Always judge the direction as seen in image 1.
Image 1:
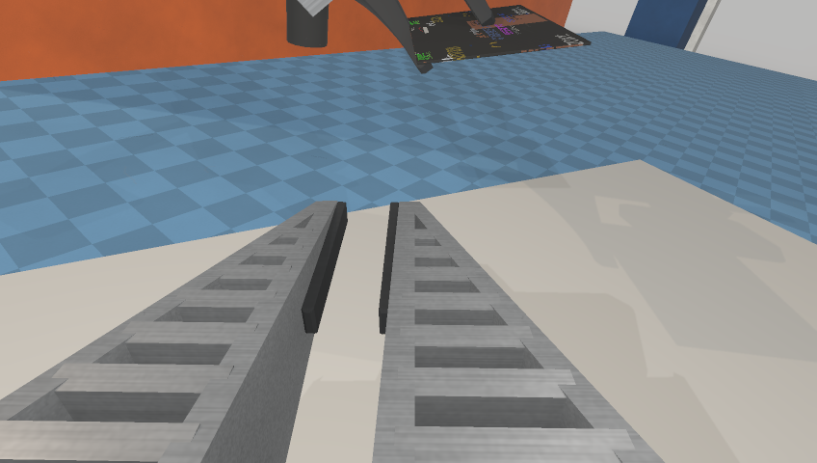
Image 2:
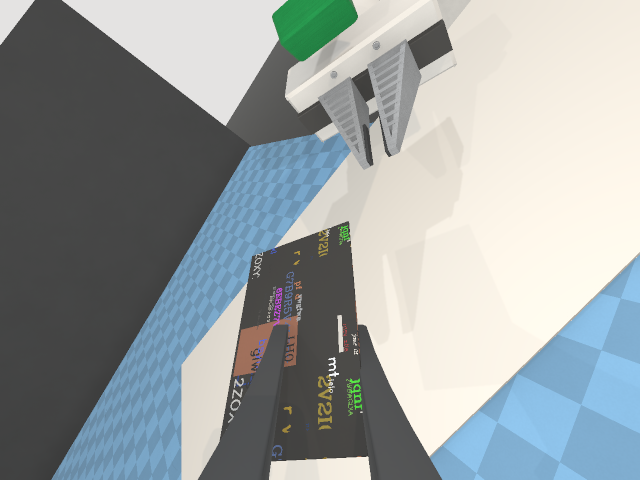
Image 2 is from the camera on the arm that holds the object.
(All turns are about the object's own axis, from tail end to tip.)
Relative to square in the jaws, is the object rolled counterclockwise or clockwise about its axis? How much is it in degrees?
29° clockwise
